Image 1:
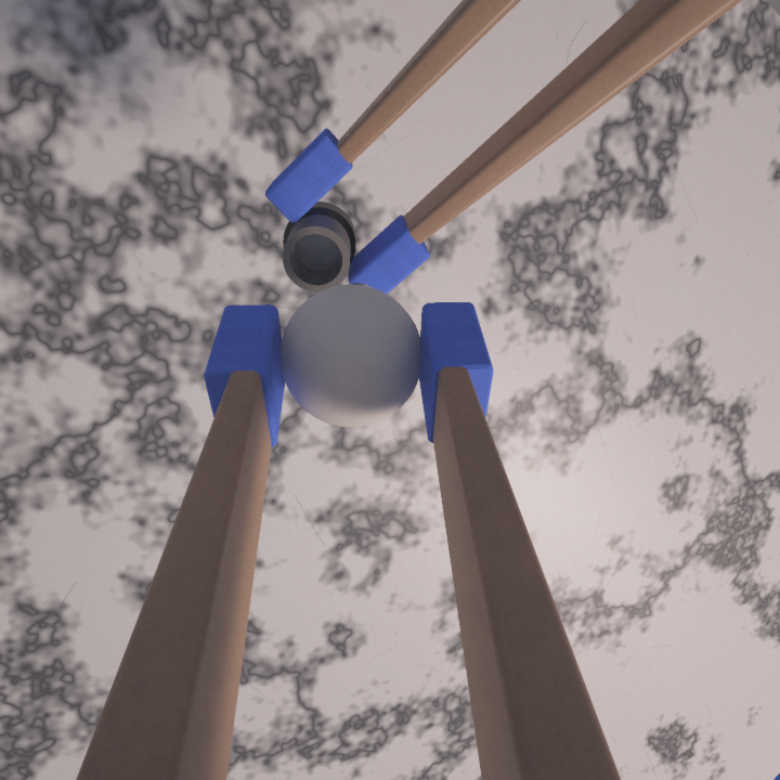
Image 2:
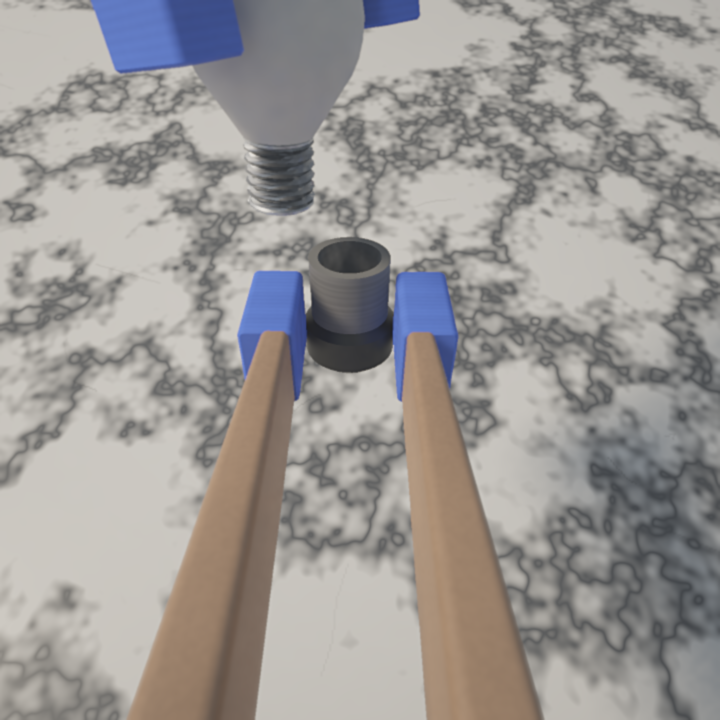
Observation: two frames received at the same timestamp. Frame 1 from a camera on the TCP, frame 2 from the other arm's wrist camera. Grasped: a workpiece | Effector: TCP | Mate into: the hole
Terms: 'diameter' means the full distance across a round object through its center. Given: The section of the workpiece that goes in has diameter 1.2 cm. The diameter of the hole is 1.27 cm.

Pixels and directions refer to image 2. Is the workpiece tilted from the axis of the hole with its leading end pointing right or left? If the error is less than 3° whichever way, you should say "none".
none
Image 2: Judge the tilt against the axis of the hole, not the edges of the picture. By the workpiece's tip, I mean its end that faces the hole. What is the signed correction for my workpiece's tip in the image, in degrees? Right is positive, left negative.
2°
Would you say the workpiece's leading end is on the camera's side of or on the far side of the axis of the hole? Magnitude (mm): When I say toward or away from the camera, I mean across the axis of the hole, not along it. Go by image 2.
1.3 mm to the camera's side
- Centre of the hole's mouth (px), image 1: (316, 260)
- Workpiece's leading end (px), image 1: (357, 306)
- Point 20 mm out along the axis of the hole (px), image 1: (311, 286)
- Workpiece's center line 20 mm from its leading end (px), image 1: (353, 340)
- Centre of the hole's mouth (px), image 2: (349, 256)
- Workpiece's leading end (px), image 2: (281, 202)
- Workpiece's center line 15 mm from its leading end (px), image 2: (277, 113)
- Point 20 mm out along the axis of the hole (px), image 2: (349, 154)
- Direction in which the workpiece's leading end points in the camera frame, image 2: [-0.05, 0.77, 0.63]
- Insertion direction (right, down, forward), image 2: [-0.01, 0.76, 0.65]
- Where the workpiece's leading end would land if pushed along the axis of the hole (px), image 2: (287, 261)
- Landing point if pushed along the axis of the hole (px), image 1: (357, 289)
